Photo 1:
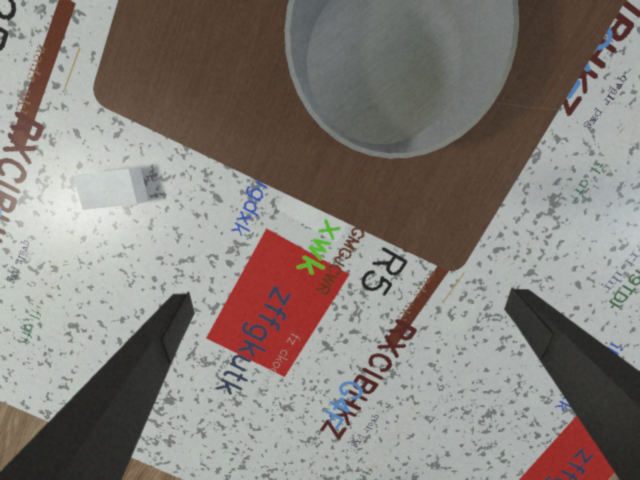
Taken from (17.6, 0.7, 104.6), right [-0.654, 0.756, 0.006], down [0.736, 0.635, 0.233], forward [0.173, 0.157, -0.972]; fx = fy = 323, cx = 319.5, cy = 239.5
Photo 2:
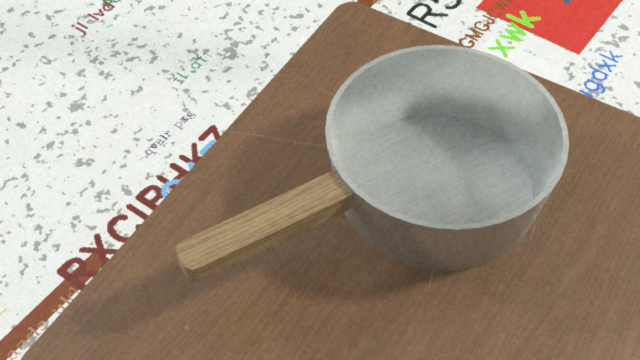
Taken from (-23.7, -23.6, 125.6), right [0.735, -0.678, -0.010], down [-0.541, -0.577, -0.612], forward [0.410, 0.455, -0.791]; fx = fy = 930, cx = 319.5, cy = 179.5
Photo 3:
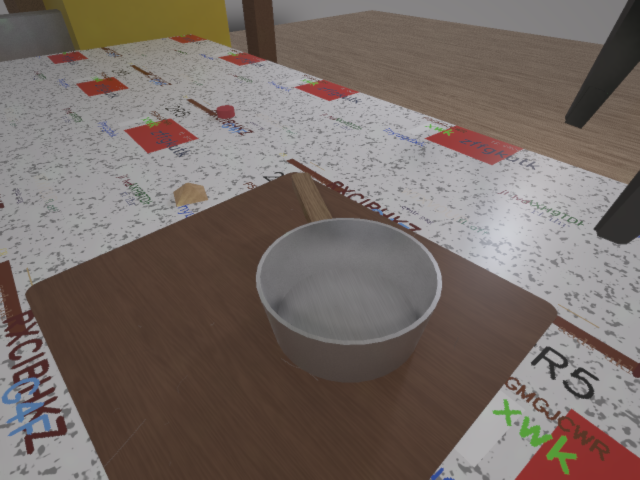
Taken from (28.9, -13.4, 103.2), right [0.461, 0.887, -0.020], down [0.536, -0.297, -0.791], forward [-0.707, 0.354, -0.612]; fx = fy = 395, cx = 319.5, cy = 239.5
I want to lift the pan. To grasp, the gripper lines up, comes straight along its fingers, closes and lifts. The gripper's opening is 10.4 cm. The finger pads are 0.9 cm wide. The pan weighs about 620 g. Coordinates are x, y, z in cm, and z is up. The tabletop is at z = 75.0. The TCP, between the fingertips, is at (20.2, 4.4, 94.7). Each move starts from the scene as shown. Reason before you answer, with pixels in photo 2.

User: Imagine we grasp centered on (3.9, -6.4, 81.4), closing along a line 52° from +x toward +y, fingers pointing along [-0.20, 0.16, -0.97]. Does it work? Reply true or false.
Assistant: Open fingertips: (460, 149) and (493, 295)
Their height above the table: 6.4 cm
Way in: clear.
Between the pads: nothing. They close 0.3 cm short of it.
Answer: false

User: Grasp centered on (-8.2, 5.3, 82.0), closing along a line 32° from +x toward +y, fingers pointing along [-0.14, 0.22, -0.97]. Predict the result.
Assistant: Open fingertips: (152, 284) and (215, 143)
Their height above the table: 7.0 cm
Way in: clear.
Between the pads: nothing. They close 1.4 cm short of it.
Answer: The fingers miss it, and close on air.
